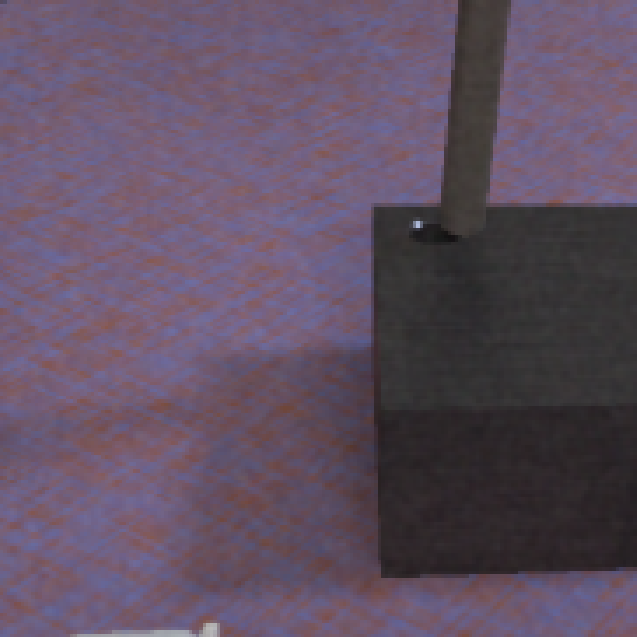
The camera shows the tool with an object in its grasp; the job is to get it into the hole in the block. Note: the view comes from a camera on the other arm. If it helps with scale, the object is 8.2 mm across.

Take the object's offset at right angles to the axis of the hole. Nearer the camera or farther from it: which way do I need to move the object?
Farther from it.
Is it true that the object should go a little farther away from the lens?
Yes
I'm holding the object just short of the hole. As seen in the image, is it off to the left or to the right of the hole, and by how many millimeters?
To the right, 4.6 mm
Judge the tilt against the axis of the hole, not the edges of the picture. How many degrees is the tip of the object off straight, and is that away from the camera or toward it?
15°, away from the camera
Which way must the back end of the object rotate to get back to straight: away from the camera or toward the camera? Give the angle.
Away from the camera, 15°
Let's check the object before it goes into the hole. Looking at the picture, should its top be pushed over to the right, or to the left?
Left
